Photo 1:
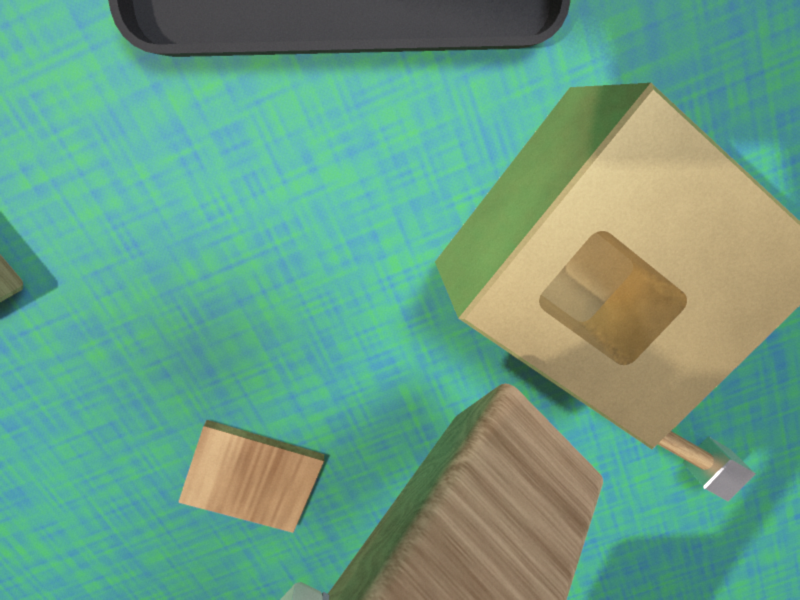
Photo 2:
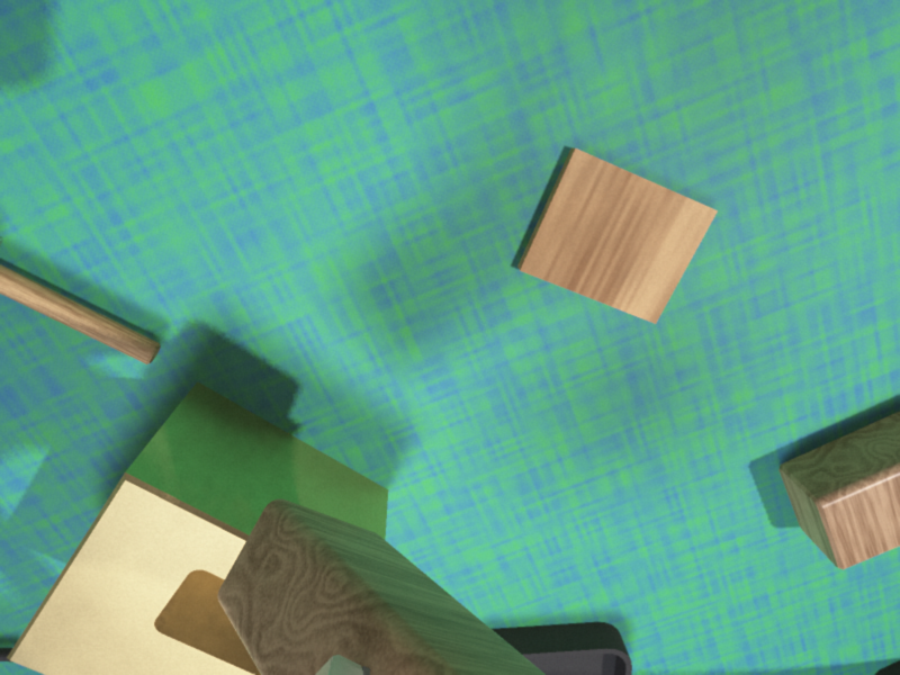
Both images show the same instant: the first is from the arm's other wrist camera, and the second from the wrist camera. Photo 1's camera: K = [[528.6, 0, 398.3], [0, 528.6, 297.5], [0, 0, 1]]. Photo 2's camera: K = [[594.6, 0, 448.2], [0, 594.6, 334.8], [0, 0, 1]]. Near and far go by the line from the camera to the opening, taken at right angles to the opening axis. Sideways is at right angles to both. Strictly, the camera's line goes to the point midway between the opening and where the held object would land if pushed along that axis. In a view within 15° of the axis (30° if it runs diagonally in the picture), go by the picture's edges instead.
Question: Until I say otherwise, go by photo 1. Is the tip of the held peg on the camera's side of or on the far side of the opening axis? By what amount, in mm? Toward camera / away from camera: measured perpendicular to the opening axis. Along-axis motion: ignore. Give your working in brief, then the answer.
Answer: Photo 1: tip at (525, 446), opening at (613, 301)
Photo 2: tip at (304, 564), opening at (230, 624)
Let g be the gap along the axis, d the offset away from photo 1's camera, and s the offset to the right in photo 1
s ≈ -42.8 mm
In photo 1 it looks 9.5 mm out along the axis: 0.54 g + 0.82 d + 0.21 s = 9.5
In photo 2 it looks -16.1 mm out along the axis: 0.74 g - 0.34 d + 0.58 s = -16.1
Solving: g = 17.0 mm, d = 11.3 mm
Answer: 11.3 mm to the far side
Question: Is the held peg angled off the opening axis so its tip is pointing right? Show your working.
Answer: Tip at (525, 446)
30 mm back along its center line: (482, 529)
If it were straight, that would be at (563, 531)
The difference has a component of 67.5 px left
At about 4.37 px/mm, that's 67.5 / 4.37 = 15.4 mm
Its back end leans asin(15.4 / 30) = 31° that way, so its tip points right
Answer: yes
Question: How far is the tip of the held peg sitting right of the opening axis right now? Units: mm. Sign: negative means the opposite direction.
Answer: -42.8
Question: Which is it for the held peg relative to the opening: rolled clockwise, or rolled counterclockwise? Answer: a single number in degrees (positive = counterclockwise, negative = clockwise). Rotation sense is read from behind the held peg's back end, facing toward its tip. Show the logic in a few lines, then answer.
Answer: Across its tip, its midline runs from (481, 401) to (569, 492)
Matched to the opening, that would run from (480, 402) to (571, 492)
So it's rolled about 2° clockwise
Answer: -2
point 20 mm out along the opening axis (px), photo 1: (649, 330)
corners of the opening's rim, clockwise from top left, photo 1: (600, 224), (693, 299), (626, 369), (533, 303)
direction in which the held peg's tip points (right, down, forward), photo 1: [0.51, -0.42, 0.75]
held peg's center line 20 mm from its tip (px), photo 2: (341, 607)
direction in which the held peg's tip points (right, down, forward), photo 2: [-0.60, -0.16, 0.78]
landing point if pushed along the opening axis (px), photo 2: (314, 520)
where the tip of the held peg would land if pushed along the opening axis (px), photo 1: (509, 412)
